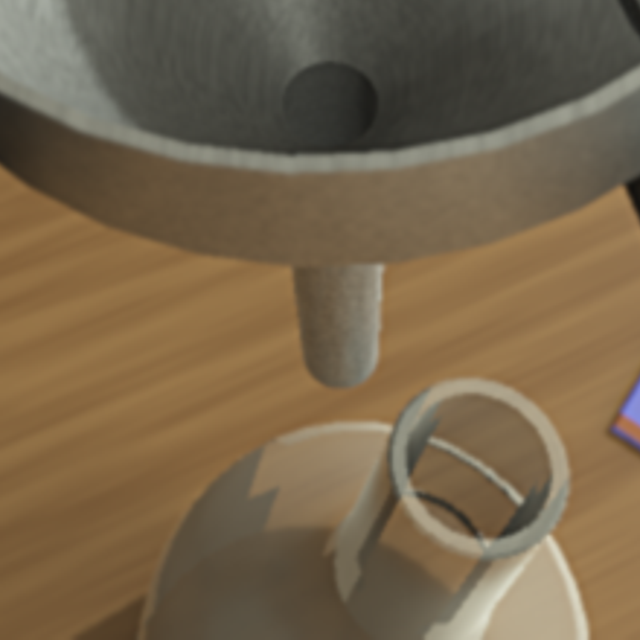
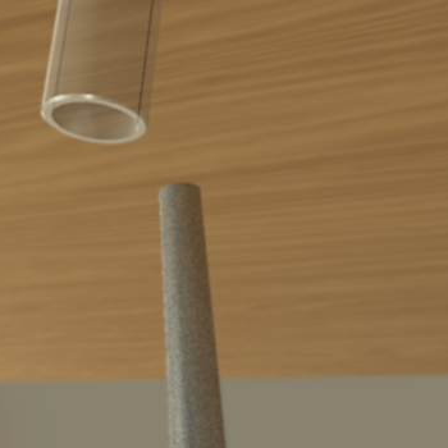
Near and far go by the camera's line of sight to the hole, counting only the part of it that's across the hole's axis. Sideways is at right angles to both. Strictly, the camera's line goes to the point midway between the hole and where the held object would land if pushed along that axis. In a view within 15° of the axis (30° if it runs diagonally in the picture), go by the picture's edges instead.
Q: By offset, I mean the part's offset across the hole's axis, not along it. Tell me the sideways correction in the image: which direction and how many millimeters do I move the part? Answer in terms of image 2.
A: Left, 14.8 mm

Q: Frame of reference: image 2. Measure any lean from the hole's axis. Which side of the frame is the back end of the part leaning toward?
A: Right

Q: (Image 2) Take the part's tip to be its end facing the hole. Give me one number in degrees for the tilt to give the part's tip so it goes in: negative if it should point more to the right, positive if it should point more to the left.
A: -9°

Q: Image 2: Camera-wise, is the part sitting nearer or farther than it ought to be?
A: farther

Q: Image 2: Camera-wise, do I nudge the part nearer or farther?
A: nearer
